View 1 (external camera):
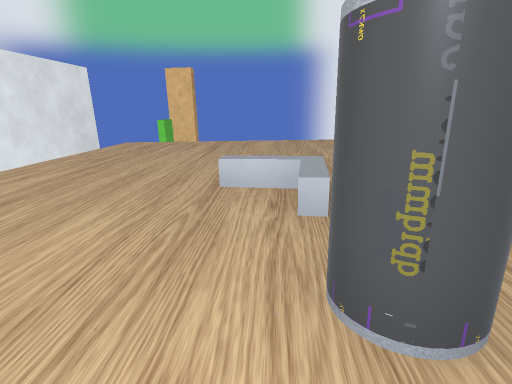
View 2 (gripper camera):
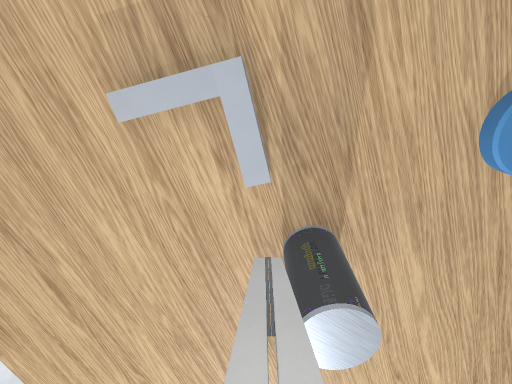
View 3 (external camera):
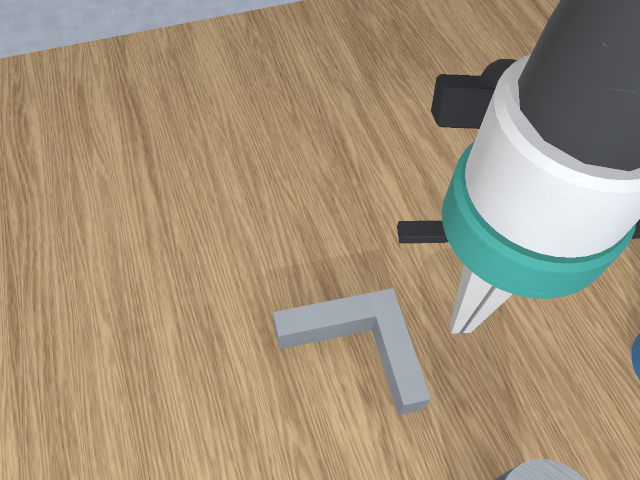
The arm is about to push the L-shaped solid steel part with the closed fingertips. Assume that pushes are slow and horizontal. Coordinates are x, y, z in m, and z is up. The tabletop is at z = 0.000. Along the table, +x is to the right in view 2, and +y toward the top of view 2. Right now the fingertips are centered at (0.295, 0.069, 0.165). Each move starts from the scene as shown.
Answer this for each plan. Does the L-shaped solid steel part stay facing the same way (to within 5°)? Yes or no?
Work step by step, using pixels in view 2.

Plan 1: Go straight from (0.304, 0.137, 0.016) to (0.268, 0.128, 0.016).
Center of mass: (210, 111)
Path: (274, 95) to (234, 105)
Looking along the push, its line passes 0.001 m left of the center of mass.
That leaves almost no lever to turn it.
Answer: Yes

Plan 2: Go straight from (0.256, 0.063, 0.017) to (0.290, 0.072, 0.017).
Center of mass: (210, 111)
Path: (224, 174) to (259, 166)
Looking along the push, its line passes 0.061 m right of the center of mass.
Pushing on the right turns it counterclockwise.
Answer: No

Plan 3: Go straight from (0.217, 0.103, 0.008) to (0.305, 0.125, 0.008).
Center of mass: (210, 111)
Path: (184, 132) to (275, 109)
Looking along the push, its line passes 0.013 m right of the center of mass.
Pushing on the right turns it counterclockwise.
Answer: No

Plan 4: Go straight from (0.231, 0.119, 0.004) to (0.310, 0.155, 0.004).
Center of mass: (210, 111)
Path: (197, 114) to (281, 74)
Looking along the push, its line passes 0.002 m left of the center of mass.
That leaves almost no lever to turn it.
Answer: Yes

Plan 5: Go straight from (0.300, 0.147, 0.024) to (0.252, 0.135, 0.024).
Center of mass: (210, 111)
Path: (271, 83) to (215, 98)
Looking along the push, its line passes 0.010 m right of the center of mass.
Pushing on the right turns it counterclockwise.
Answer: No

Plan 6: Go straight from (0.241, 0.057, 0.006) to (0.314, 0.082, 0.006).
Center of mass: (210, 111)
Path: (211, 176) to (282, 153)
Looking along the push, its line passes 0.061 m right of the center of mass.
Pushing on the right turns it counterclockwise.
Answer: No

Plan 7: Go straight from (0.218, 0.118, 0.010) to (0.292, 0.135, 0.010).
Center of mass: (210, 111)
Path: (182, 117) to (260, 97)
The line of the push goes through the center of mass.
That leaves almost no lever to turn it.
Answer: Yes

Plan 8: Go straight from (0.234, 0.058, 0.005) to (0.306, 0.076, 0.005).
Center of mass: (210, 111)
Path: (204, 174) to (274, 158)
Looking along the push, its line passes 0.061 m right of the center of mass.
Pushing on the right turns it counterclockwise.
Answer: No
